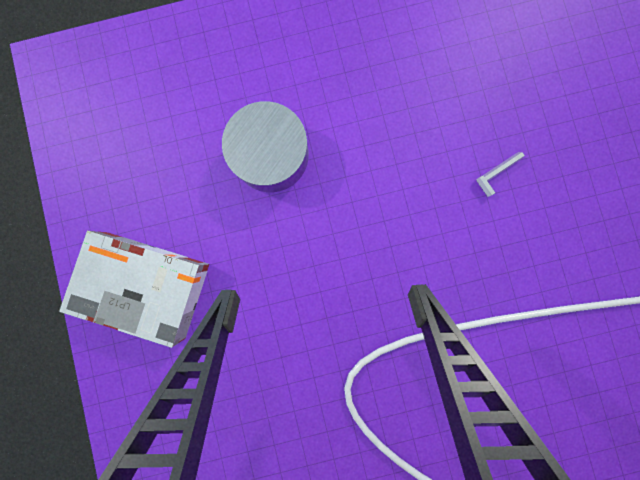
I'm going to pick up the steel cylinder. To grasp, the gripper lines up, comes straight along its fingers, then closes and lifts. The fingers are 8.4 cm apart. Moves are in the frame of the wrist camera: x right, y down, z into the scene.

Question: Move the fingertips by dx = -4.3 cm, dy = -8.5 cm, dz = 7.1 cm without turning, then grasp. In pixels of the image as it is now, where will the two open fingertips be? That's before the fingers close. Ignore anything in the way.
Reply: (214, 165) and (321, 162)

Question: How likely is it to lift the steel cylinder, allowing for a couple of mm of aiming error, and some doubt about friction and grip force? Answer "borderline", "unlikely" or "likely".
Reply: borderline
